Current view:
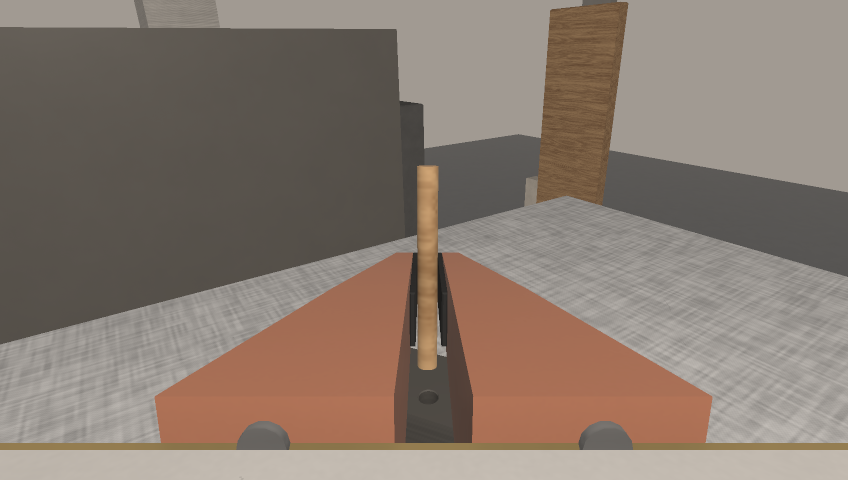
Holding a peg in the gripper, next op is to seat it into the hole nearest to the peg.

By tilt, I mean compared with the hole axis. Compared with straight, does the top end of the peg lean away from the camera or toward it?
away
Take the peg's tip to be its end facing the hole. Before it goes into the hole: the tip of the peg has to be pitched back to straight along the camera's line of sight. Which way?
Away from the lens
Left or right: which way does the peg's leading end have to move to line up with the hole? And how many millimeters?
Right, 0.1 mm
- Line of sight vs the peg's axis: 62°
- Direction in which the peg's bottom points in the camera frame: [0.00, 0.98, 0.22]
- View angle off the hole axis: 49°
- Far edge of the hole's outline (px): (428, 390)
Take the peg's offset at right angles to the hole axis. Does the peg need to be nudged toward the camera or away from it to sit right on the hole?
Away from it
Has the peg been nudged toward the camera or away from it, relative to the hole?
Toward it
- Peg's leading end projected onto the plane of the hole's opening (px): (428, 402)
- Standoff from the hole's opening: 14.7 mm
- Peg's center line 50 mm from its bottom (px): (427, 207)
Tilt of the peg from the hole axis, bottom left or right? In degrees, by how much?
Left, 1°
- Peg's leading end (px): (427, 365)
